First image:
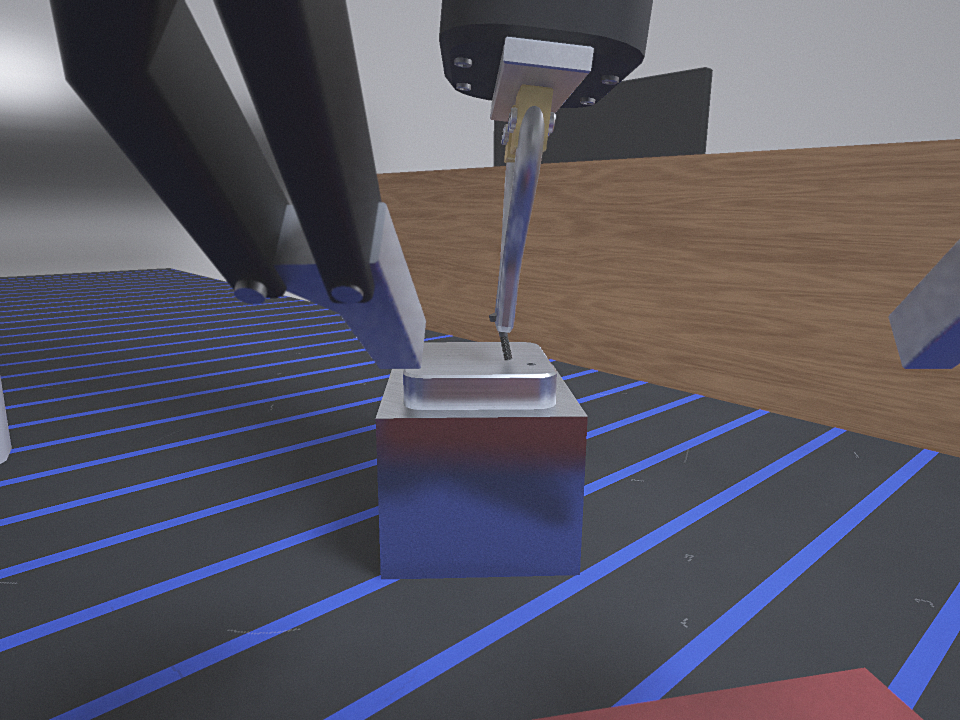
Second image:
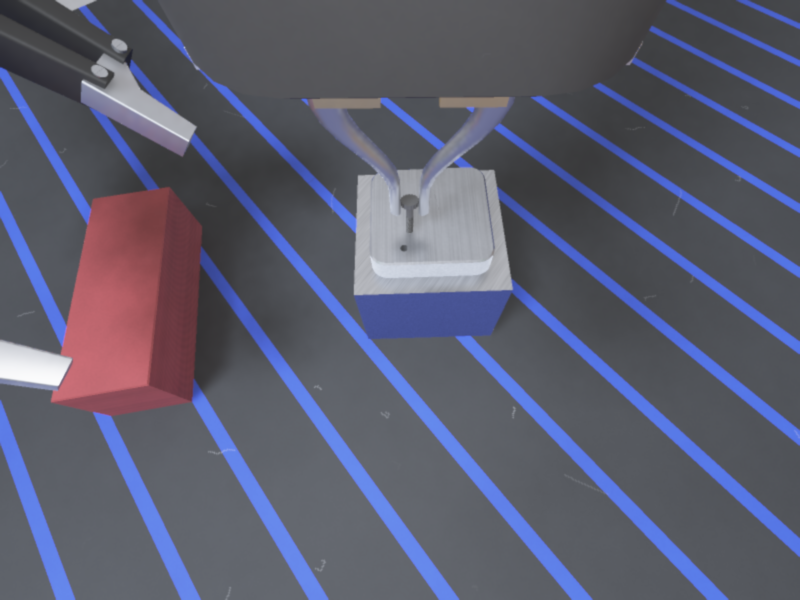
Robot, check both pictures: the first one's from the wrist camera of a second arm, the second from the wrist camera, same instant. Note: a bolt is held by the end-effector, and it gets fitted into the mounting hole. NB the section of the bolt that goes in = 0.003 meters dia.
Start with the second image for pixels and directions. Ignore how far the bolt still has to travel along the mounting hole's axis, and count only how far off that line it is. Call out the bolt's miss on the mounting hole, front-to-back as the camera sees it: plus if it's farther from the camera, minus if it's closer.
+7.5 mm
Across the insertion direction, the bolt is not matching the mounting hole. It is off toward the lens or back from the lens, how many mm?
Back from the lens, 7.5 mm.
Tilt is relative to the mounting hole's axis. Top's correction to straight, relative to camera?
11.7° toward the camera.
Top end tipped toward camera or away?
away
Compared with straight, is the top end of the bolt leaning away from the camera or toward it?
Away
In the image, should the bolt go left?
Yes
